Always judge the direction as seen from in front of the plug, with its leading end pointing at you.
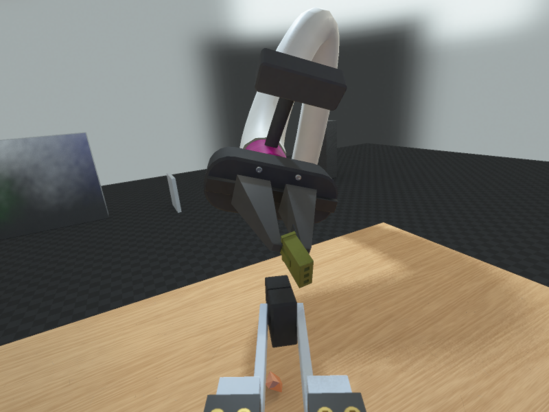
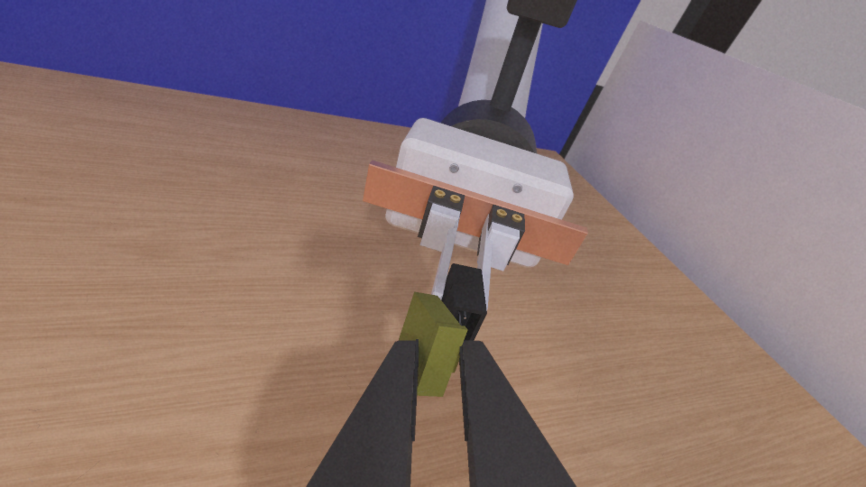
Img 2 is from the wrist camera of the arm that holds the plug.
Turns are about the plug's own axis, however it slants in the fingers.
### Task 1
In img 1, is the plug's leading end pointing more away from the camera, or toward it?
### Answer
toward

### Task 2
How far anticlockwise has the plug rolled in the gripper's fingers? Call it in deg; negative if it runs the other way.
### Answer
19
